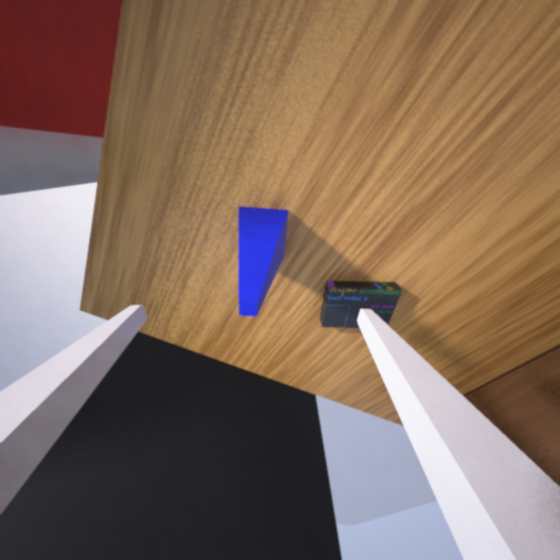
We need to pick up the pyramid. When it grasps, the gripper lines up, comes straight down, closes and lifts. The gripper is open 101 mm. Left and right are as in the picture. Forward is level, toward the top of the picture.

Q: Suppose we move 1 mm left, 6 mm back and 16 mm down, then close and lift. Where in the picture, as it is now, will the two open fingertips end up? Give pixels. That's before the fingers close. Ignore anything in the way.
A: [163, 299] and [345, 302]

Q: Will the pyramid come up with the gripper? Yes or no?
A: Yes

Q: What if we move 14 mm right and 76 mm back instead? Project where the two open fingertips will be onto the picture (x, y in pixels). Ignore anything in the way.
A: [206, 399] and [356, 400]

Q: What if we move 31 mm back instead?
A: [164, 354] and [347, 356]

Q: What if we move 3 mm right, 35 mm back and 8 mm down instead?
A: [178, 347] and [347, 349]

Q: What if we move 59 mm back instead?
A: [178, 385] and [340, 386]
